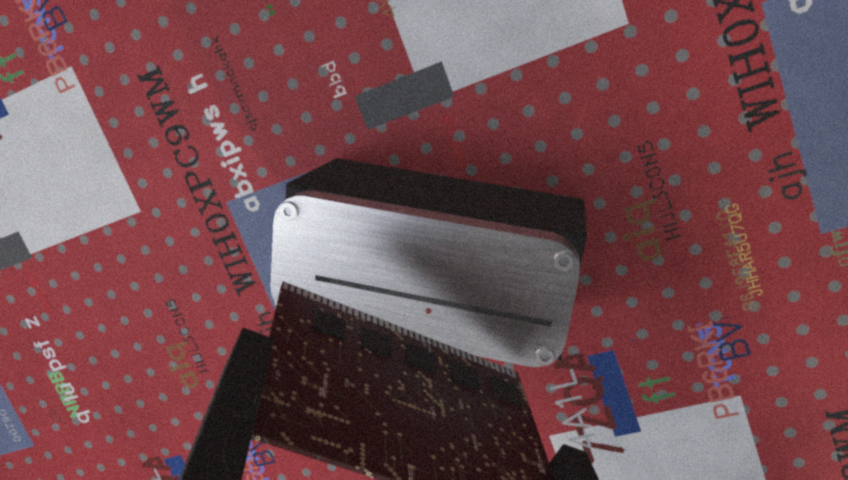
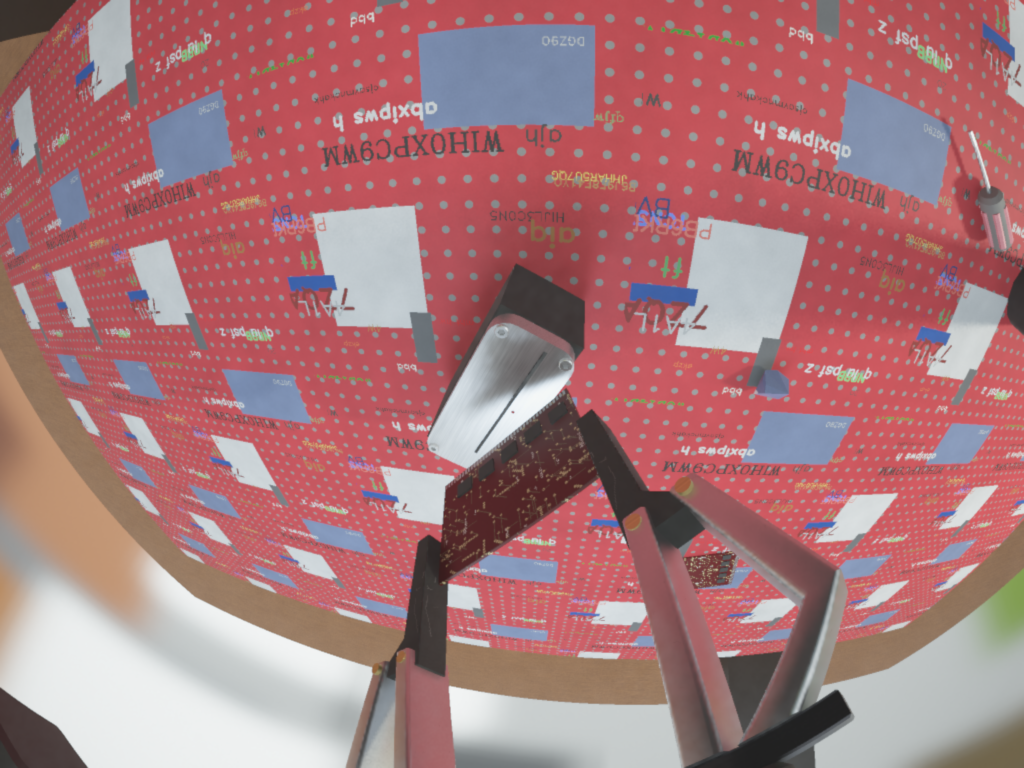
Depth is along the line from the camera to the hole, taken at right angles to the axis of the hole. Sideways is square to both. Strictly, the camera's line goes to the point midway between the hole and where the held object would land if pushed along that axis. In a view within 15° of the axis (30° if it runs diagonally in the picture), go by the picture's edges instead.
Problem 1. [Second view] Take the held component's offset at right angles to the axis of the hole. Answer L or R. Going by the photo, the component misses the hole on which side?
R
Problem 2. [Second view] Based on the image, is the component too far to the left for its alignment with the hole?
No
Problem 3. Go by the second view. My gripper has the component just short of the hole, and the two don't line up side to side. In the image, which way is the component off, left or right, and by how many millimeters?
Right, 2.3 mm
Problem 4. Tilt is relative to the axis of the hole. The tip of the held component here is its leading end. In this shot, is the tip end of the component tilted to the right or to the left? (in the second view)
It's tilted to the left.
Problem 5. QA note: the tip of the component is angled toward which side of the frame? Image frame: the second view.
Left
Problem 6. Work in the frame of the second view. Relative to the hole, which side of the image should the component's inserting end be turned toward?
Right
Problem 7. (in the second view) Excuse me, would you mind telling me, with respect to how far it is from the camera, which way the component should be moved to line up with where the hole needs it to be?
Nearer the camera
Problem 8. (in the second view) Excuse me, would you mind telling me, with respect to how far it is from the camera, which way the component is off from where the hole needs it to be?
Too far from the camera
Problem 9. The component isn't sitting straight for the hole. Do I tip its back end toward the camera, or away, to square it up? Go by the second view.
Away
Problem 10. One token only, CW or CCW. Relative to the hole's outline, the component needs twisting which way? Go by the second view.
CCW
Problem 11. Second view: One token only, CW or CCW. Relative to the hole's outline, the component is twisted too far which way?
CW
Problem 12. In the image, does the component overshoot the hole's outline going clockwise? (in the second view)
Yes.
